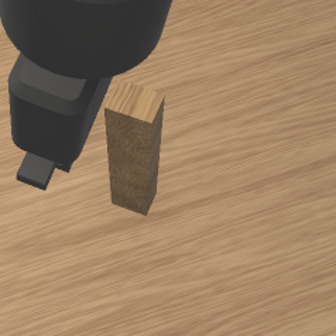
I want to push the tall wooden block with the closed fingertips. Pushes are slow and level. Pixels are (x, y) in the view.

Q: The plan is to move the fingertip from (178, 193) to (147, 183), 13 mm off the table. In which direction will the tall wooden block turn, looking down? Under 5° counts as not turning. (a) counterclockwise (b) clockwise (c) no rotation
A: a

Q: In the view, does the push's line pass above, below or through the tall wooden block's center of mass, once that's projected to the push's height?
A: Above it

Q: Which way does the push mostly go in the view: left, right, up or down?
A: left
